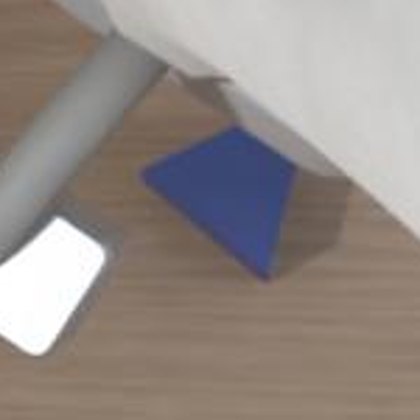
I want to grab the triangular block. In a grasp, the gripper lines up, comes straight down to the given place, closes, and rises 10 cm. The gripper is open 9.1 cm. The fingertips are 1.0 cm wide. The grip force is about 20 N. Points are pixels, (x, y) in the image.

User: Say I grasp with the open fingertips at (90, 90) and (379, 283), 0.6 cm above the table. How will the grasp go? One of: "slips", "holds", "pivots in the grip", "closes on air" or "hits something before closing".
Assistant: holds
